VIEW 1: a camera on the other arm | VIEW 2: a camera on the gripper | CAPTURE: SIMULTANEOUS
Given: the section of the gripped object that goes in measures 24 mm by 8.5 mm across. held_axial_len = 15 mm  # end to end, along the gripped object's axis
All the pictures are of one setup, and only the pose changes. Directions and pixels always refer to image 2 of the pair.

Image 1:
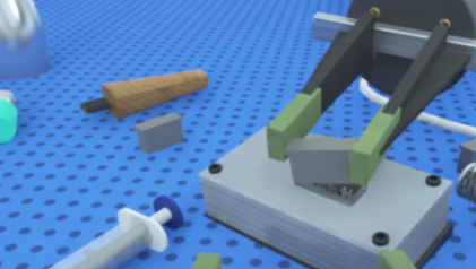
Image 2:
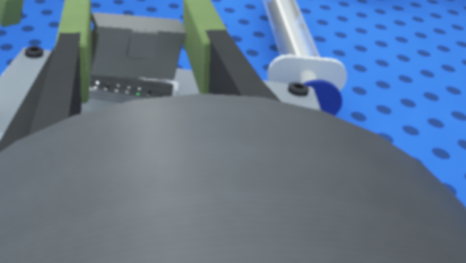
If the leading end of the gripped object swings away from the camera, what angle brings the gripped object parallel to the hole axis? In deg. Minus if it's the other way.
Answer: -1

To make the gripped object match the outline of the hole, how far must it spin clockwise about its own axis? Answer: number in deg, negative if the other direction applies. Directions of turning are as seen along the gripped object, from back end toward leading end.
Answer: 22

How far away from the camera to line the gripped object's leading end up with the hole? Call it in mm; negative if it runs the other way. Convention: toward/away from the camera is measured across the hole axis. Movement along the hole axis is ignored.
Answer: -2.0
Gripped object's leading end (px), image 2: (130, 70)
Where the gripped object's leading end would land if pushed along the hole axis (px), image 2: (129, 81)

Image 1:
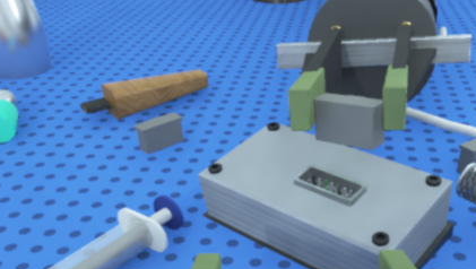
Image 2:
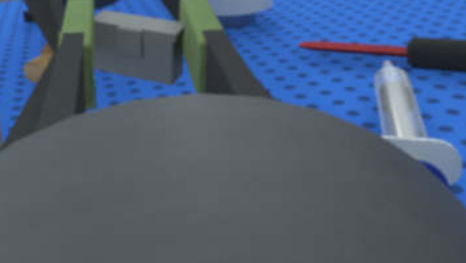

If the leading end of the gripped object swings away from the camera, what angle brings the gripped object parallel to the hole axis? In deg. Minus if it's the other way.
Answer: -13

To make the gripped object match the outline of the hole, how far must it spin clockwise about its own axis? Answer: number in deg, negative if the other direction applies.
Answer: 0

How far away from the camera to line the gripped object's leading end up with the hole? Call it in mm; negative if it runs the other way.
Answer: -4.2
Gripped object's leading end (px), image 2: (137, 71)
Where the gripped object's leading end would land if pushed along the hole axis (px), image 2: (141, 148)

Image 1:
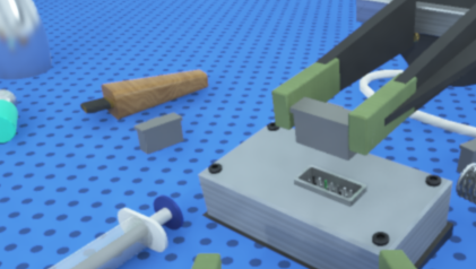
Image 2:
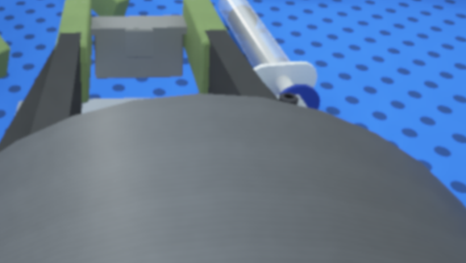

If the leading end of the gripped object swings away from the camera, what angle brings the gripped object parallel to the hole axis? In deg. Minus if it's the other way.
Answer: 0

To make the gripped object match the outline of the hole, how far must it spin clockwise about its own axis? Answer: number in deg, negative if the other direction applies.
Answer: 0

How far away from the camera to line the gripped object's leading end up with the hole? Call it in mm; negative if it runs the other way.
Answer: 0.0
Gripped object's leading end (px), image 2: (138, 71)
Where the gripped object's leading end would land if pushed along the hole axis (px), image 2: (138, 124)
